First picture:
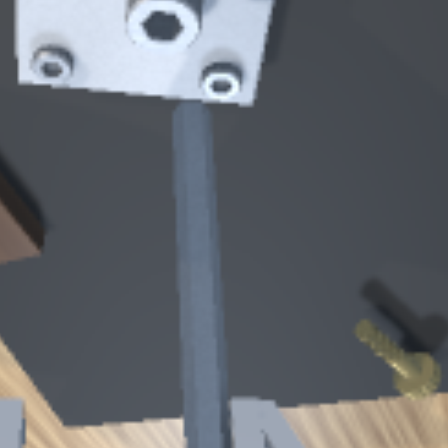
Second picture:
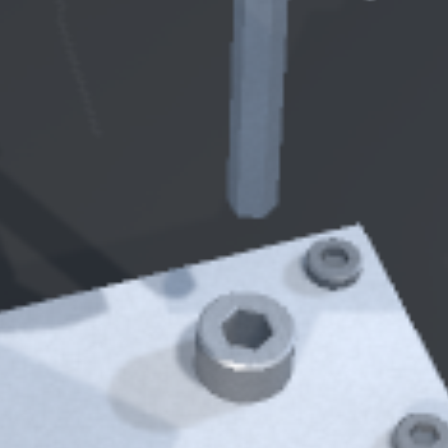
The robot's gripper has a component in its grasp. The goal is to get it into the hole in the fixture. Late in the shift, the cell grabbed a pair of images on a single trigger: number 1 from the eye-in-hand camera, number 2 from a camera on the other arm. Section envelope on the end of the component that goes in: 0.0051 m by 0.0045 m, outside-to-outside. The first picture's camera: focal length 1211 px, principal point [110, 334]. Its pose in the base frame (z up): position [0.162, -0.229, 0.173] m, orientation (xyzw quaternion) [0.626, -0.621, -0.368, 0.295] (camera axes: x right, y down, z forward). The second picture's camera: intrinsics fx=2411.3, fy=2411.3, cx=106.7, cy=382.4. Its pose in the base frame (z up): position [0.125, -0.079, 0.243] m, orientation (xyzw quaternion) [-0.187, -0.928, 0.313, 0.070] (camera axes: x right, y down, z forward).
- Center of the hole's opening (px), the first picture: [162, 27]
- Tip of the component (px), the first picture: [191, 111]
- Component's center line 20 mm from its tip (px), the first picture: [197, 229]
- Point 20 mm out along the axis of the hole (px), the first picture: [151, 133]
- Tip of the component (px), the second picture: [252, 204]
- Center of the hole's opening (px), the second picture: [246, 328]
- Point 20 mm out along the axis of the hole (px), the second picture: [258, 202]
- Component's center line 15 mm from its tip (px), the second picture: [257, 92]
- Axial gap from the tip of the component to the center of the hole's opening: 1.39 cm
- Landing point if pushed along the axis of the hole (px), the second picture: [244, 290]
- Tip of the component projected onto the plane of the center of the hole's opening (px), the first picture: [197, 39]
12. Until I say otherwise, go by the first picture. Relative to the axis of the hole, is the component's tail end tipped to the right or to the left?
Right
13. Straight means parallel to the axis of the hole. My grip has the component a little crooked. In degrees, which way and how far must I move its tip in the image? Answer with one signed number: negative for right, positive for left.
-5°
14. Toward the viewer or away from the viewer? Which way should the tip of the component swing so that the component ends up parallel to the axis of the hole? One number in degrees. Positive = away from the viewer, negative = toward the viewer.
0
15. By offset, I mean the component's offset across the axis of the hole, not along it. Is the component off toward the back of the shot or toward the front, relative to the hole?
Toward the back
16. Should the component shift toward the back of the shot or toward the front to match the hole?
Toward the front
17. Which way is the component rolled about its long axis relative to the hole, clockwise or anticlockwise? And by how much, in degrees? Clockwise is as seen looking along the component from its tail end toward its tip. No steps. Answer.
2° anticlockwise
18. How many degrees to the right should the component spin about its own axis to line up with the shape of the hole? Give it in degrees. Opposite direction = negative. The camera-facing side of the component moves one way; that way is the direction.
2
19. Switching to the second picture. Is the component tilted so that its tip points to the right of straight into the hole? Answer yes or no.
yes
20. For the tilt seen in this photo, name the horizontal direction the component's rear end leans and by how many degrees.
Left, 2°
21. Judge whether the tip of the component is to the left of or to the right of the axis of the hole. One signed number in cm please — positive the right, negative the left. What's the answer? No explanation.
-0.06
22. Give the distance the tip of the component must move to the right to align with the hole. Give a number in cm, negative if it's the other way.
0.06
